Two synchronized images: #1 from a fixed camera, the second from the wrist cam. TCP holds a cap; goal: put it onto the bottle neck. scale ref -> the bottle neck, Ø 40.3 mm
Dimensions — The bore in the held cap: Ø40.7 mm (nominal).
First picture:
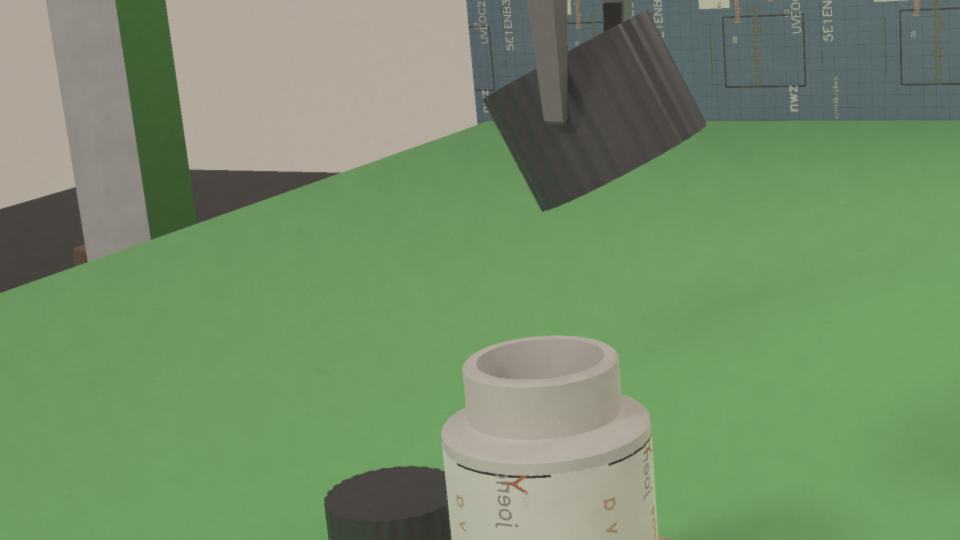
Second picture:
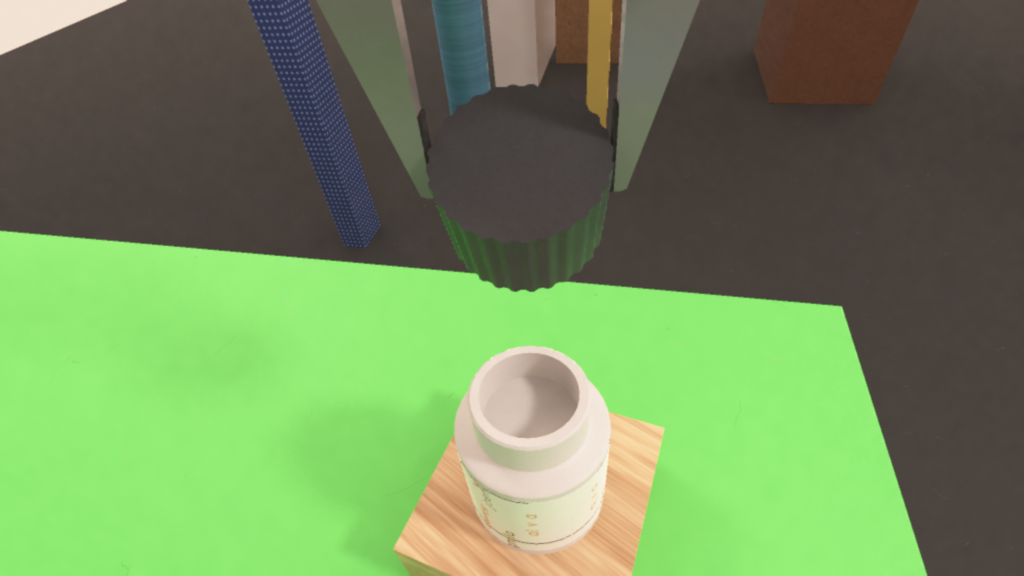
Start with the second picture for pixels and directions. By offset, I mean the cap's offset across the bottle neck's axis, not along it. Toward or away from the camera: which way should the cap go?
Toward the camera
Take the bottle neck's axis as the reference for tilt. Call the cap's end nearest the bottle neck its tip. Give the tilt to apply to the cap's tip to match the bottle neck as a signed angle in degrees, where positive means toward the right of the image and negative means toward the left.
-2°
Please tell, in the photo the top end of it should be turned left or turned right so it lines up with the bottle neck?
right
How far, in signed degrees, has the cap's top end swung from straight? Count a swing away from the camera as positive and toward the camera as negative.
-24°
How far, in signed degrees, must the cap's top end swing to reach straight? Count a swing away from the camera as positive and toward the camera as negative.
+24°
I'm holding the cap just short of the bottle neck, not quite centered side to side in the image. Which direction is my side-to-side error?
Rightward.
